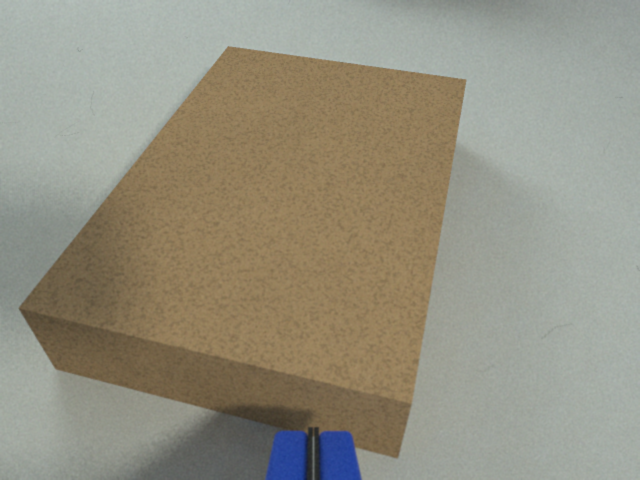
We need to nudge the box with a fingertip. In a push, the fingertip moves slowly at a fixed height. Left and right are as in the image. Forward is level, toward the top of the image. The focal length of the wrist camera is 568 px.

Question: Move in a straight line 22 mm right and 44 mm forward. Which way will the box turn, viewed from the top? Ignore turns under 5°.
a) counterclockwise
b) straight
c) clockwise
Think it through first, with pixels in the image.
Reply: The push goes from (313, 450) to (400, 284).
In the image, it goes mostly up.
The center of mass is at (292, 202). Projected to the push's height, it's at (291, 181).
The push's line passes right of the center of mass.
Pushing up, right of the center of mass, turns it counterclockwise.
Answer: a

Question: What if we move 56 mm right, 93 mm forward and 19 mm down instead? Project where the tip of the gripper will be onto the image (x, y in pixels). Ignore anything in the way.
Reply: (477, 212)

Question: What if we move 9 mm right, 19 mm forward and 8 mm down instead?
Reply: (350, 387)
